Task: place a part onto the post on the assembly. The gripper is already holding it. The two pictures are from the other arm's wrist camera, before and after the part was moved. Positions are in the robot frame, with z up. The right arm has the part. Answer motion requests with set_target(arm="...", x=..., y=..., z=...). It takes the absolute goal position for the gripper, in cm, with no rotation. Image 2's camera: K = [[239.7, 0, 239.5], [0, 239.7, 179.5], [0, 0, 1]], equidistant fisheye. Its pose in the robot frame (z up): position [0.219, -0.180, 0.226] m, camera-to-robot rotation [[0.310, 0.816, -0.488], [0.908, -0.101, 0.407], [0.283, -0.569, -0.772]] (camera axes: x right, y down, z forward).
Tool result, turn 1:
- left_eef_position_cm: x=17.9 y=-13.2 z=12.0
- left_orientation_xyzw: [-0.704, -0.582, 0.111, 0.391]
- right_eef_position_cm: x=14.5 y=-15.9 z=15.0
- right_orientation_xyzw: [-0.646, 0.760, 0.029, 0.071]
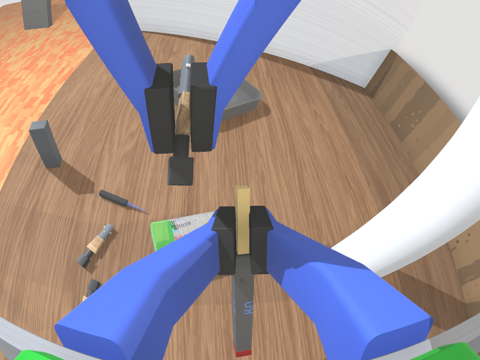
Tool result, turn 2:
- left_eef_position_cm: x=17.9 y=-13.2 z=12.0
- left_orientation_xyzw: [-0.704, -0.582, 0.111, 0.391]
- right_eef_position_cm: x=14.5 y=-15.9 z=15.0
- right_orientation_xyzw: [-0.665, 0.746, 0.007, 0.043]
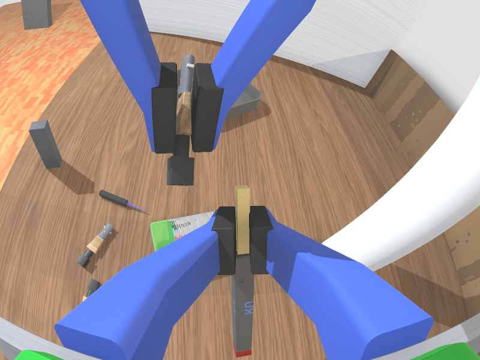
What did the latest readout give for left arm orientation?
[-0.704, -0.582, 0.111, 0.391]

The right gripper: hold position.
set_target(arm="right", x=14.5, y=-15.9, z=15.0)
